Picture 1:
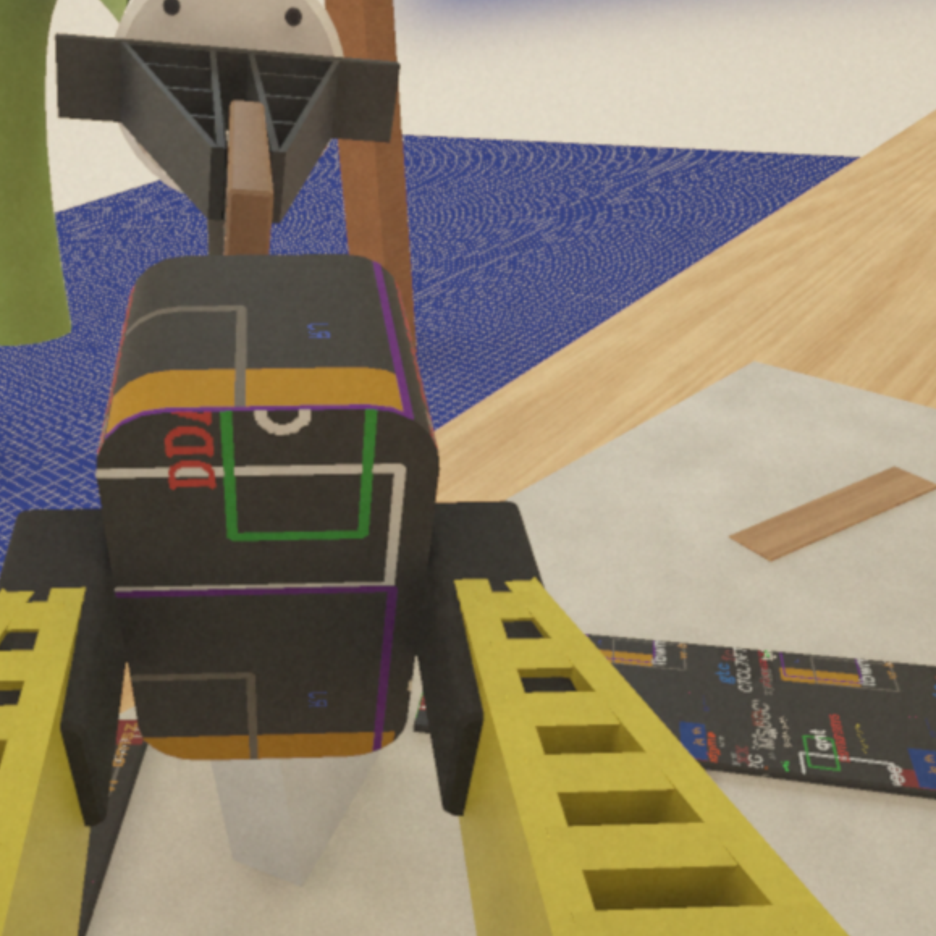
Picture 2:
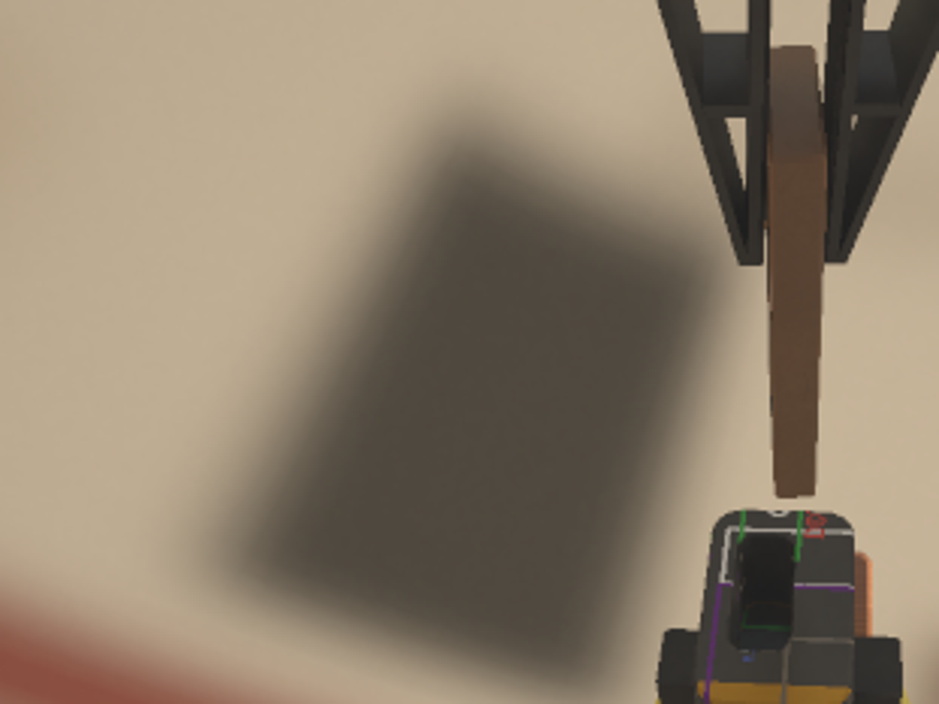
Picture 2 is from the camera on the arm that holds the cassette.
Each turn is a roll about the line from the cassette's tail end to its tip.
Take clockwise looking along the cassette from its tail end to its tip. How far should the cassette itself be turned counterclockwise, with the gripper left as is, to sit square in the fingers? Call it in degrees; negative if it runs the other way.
0.0
